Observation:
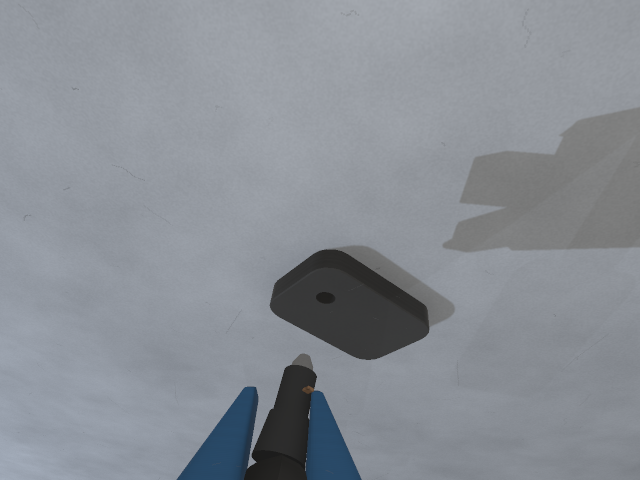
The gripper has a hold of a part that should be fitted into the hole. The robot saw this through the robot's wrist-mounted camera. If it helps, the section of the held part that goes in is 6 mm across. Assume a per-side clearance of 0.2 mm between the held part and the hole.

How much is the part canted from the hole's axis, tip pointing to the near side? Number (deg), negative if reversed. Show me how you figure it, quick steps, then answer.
Tip at [304, 356]
30 mm back along its center line: [275, 472]
If it were straight, that would be at [288, 475]
The difference has a component of 1.0 px to the near side
At about 1.29 px/mm, that's 1.0 / 1.29 = 0.8 mm
Its rear end leans asin(0.8 / 30) = 2° that way, so its tip points to the far side
So: -2
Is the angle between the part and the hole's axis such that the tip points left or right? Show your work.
Tip at [304, 356]
30 mm back along its center line: [275, 472]
If it were straight, that would be at [288, 475]
The difference has a component of 13.0 px left
At about 4.38 px/mm, that's 13.0 / 4.38 = 3.0 mm
Its rear end leans asin(3.0 / 30) = 6° that way, so its tip points right
So: Right
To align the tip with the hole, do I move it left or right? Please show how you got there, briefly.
Tip at [304, 356], hole at [325, 298]
Gap along the axis ≈ 26.5 mm
Pushed straight in, it lands at [315, 281]
Its miss has a component of 12.3 px left
Scale that way ≈ 3.06 px/mm
Offset = 12.3 / 3.06 = 4.0 mm
So: Right
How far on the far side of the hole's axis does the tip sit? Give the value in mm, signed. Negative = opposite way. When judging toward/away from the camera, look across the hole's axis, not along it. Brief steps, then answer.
Tip at [304, 356], hole at [325, 298]
Gap along the axis ≈ 26.5 mm
Pushed straight in, it lands at [315, 281]
Its miss has a component of 15.4 px to the near side
Scale that way ≈ 1.85 px/mm
Offset = 15.4 / 1.85 = 8.3 mm
So: -8.3
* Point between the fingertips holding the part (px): [284, 394]
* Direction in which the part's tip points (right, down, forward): [0.20, -0.67, 0.71]
